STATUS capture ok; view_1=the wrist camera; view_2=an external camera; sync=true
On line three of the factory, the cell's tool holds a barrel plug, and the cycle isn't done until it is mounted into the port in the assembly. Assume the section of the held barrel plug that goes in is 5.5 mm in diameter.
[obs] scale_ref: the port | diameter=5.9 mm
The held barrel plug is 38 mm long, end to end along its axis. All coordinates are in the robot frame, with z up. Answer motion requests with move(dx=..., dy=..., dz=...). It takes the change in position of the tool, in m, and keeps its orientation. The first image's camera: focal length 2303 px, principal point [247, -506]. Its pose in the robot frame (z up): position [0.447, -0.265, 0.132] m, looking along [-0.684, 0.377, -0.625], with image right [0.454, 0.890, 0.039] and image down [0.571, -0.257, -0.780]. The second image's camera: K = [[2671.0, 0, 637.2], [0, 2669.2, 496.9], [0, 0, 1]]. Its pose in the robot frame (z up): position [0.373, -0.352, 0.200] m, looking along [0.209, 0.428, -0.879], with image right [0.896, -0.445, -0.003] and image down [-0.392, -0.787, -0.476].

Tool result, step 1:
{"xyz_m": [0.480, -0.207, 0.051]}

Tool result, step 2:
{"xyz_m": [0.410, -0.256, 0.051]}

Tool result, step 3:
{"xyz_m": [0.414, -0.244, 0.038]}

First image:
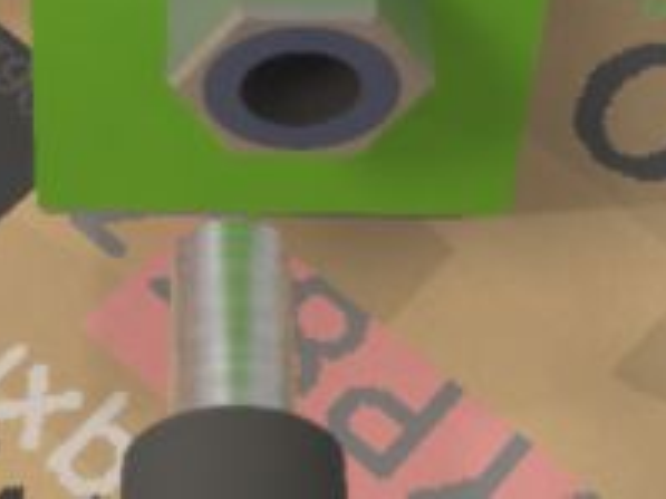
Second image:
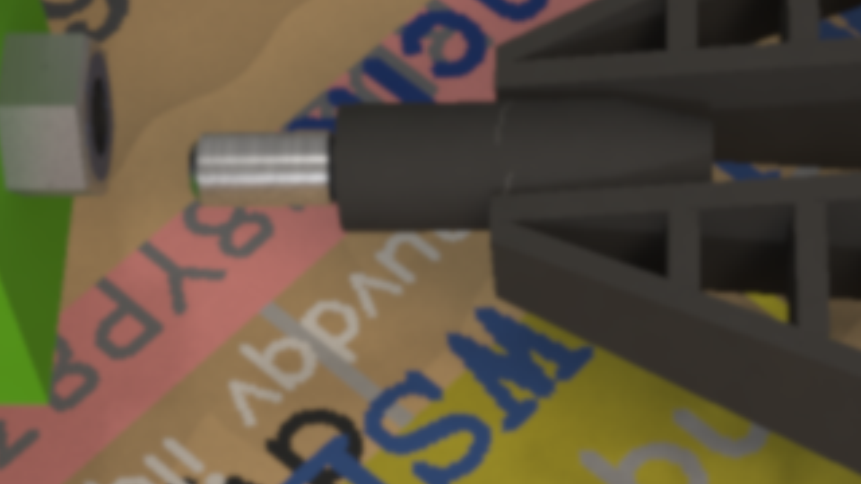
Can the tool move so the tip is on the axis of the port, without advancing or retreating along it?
move(dx=0.001, dy=0.003, dz=0.002)
